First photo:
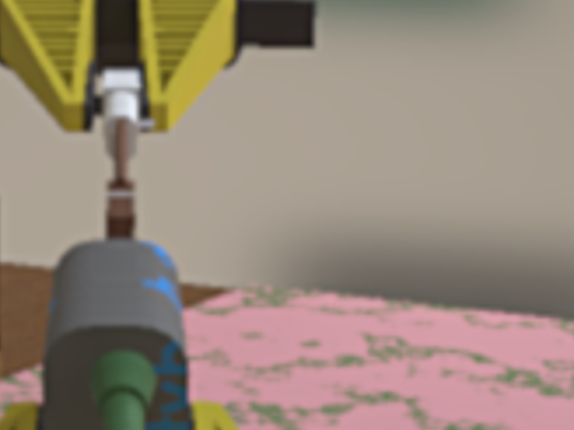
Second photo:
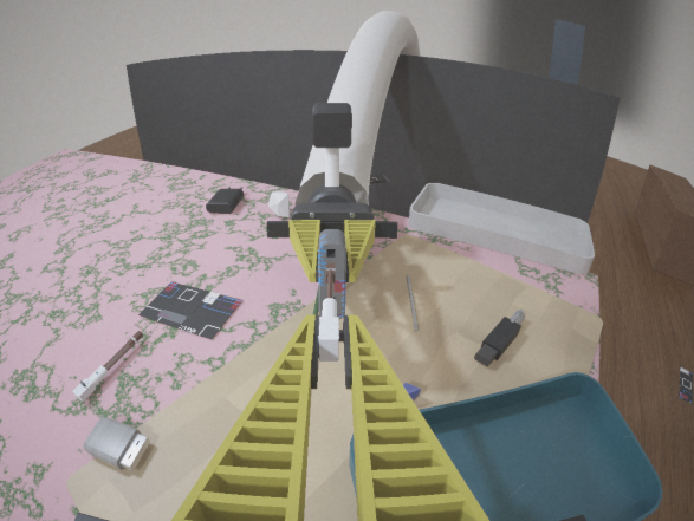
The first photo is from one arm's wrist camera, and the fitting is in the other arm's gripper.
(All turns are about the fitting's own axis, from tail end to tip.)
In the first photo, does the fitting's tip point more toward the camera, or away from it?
toward
